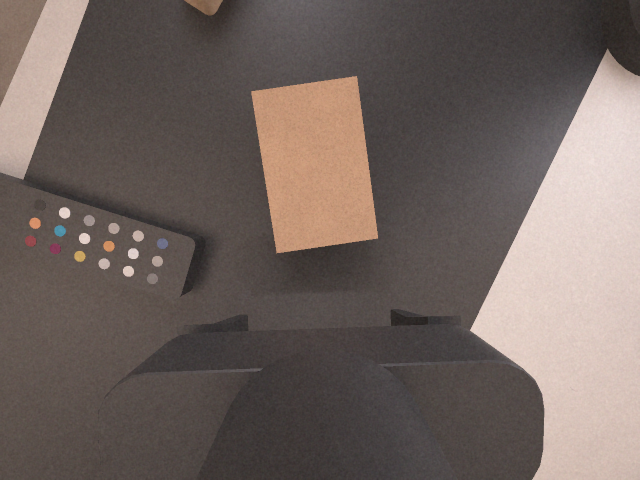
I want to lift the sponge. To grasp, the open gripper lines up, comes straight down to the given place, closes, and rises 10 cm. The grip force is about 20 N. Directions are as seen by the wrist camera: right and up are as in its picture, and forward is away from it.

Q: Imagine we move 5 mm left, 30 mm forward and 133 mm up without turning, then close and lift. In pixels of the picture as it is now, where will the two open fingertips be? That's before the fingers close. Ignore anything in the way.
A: (252, 98) and (370, 95)

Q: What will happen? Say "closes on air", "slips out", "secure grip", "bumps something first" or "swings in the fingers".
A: secure grip
